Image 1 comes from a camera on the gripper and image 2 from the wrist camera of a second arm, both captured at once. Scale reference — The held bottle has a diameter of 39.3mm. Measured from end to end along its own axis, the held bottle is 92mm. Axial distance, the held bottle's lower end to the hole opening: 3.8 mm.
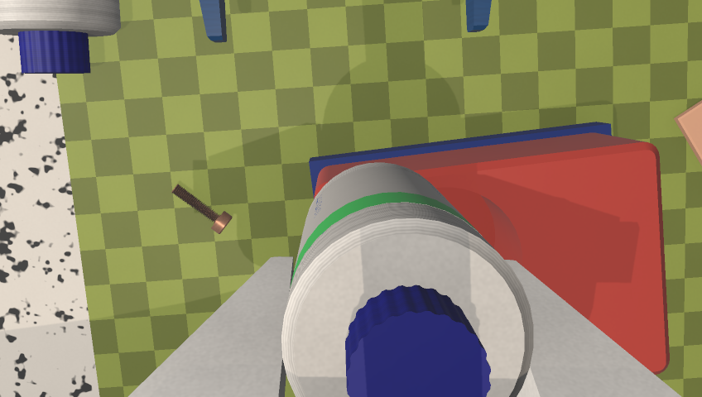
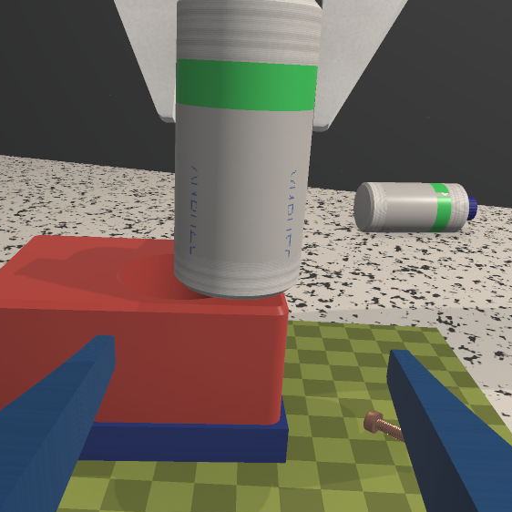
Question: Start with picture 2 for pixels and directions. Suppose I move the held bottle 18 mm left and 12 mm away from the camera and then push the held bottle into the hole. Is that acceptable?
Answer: Yes. It's already straight, so go ahead.
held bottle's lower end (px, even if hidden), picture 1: (377, 234)
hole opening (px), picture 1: (444, 264)
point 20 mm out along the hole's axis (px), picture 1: (457, 285)
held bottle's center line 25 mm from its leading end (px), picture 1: (384, 257)
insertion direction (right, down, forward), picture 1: [-0.02, -0.16, 0.99]
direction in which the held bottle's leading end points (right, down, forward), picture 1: [-0.02, -0.16, 0.99]
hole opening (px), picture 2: (182, 274)
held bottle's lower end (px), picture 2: (236, 277)
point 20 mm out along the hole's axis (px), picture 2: (183, 216)
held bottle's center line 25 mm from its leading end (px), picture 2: (240, 200)
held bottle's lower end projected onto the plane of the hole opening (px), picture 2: (235, 289)
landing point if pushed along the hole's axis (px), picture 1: (376, 231)
